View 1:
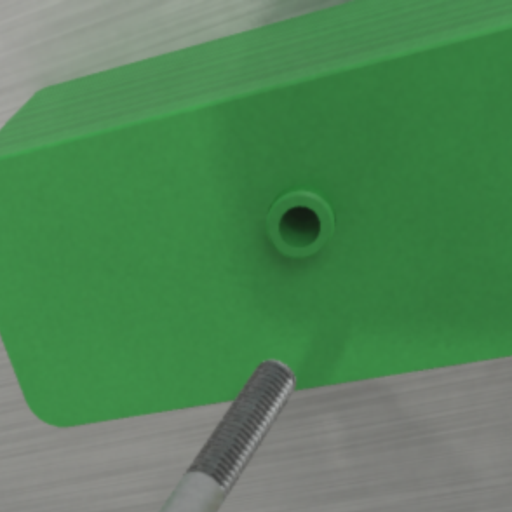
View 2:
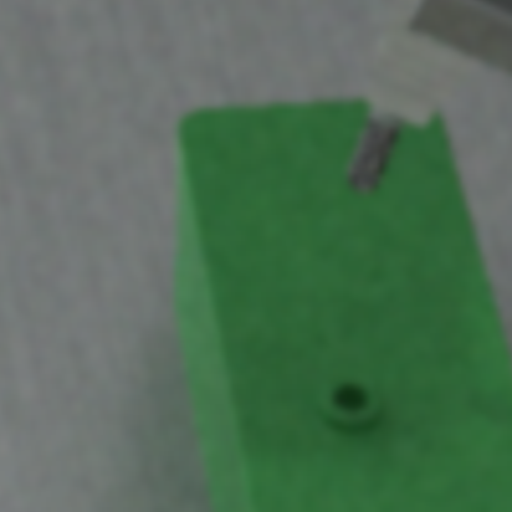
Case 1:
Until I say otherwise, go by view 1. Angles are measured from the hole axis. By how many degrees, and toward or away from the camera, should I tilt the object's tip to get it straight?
13 degrees, away from the camera.

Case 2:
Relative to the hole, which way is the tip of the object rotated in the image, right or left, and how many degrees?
Right, 15 degrees

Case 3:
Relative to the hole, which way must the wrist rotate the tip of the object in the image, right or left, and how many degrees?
Left, 15 degrees

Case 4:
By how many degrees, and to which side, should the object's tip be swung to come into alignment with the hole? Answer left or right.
15 degrees, left

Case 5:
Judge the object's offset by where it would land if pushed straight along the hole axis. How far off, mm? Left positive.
-1 mm

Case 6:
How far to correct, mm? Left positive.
1 mm
